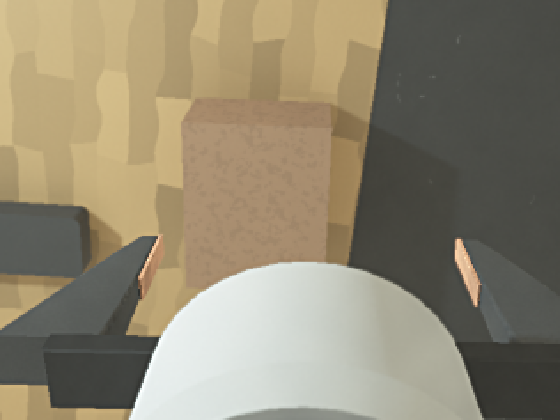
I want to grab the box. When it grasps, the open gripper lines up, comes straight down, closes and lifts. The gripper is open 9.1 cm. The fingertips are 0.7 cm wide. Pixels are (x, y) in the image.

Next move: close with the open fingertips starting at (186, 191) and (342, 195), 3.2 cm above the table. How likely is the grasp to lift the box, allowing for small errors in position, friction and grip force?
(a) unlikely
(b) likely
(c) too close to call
c
